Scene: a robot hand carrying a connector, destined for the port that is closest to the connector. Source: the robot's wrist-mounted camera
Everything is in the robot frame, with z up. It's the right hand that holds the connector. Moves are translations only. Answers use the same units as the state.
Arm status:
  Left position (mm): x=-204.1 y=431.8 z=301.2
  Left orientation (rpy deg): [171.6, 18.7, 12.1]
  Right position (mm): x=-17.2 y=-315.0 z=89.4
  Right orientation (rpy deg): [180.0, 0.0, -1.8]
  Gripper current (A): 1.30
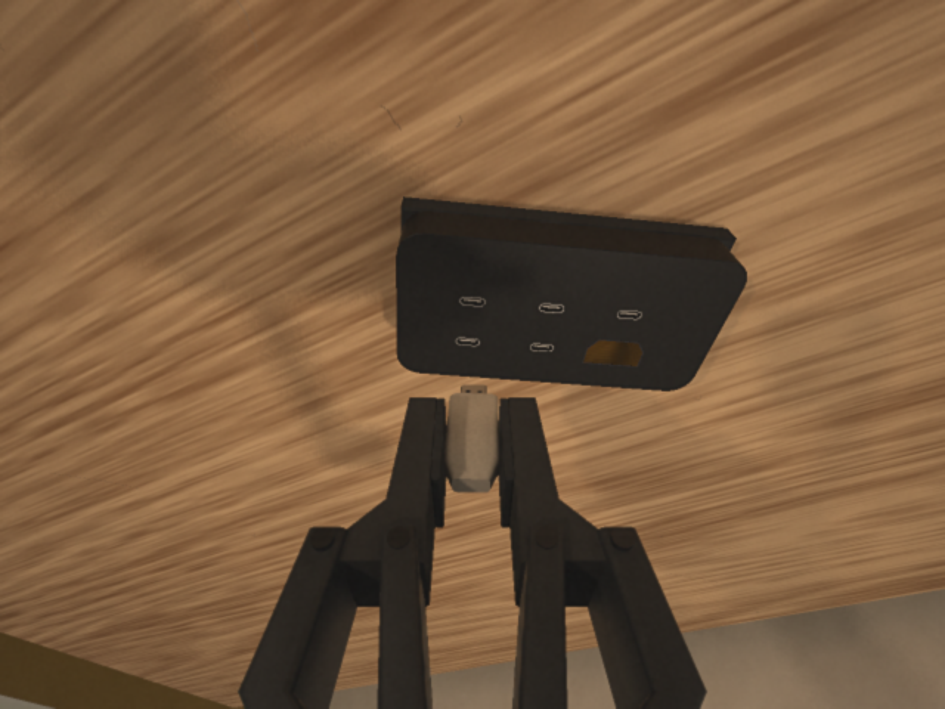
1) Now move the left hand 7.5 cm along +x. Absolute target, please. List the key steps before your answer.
Now at x=-204.1 y=431.8 z=301.2
Move by x=75.0 y=0.0 z=0.0
x: -204.1 + 75.0 = -129.1
y: 431.8 + 0.0 = 431.8
z: 301.2 + 0.0 = 301.2
Answer: x=-129.1 y=431.8 z=301.2
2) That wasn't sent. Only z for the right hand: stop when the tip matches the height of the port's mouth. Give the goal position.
x=-17.2 y=-315.0 z=45.7
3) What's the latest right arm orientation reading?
[180.0, 0.0, -1.8]
